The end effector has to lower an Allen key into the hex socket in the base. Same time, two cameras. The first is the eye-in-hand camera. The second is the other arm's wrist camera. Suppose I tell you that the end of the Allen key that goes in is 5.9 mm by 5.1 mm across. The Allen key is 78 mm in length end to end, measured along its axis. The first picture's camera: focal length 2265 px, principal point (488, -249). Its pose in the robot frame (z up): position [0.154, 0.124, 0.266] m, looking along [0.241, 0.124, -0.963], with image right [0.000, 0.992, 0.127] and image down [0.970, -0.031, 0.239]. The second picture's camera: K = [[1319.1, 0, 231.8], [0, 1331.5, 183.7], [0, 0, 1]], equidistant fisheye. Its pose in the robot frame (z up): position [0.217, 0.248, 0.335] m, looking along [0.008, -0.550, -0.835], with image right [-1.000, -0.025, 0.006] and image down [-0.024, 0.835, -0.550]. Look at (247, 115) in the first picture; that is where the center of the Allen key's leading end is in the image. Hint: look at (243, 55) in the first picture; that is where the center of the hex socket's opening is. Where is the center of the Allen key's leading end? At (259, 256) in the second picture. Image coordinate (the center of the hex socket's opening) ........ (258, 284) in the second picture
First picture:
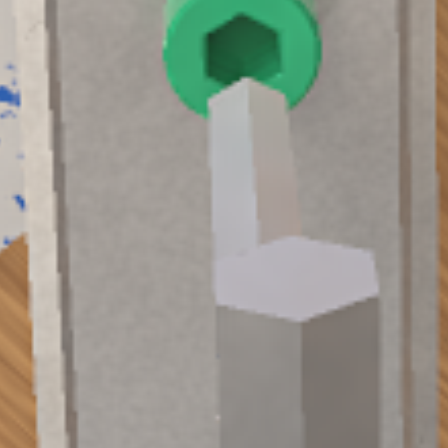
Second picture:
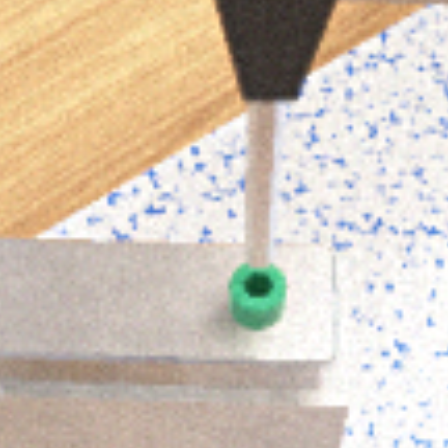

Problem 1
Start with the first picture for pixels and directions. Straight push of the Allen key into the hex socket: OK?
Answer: Yes. It's lined up and straight, so push it straight in.
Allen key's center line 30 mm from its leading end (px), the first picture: (263, 336)
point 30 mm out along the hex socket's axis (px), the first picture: (255, 245)
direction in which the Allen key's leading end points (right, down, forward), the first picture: [-0.13, -0.24, 0.96]
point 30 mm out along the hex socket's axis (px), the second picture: (262, 199)
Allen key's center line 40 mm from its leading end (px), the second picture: (265, 128)
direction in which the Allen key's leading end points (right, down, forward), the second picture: [-0.01, 0.55, 0.84]
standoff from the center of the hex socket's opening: 11 mm
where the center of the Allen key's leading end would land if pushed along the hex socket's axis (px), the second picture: (257, 285)
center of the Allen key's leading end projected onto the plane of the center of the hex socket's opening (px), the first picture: (243, 55)
